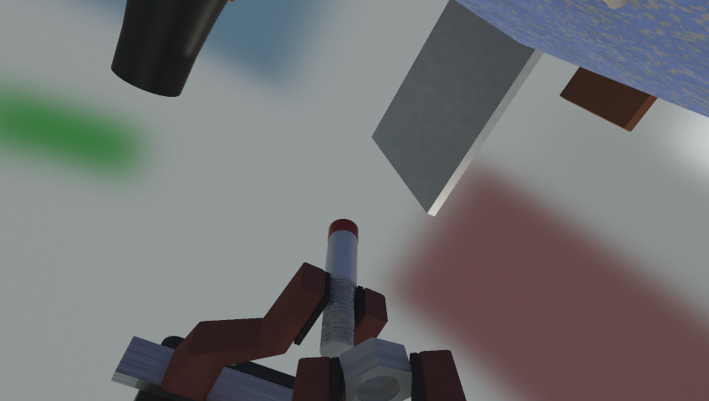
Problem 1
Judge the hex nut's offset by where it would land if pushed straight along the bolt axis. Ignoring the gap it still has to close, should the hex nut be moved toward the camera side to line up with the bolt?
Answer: No
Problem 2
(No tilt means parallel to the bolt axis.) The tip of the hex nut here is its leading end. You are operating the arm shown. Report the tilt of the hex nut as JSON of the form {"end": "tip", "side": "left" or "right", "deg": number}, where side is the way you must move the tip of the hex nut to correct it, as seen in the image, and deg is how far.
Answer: {"end": "tip", "side": "right", "deg": 10}
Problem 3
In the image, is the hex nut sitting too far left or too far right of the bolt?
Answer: Right
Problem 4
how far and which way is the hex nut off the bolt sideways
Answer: 9.6 mm right
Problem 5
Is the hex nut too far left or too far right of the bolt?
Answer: right
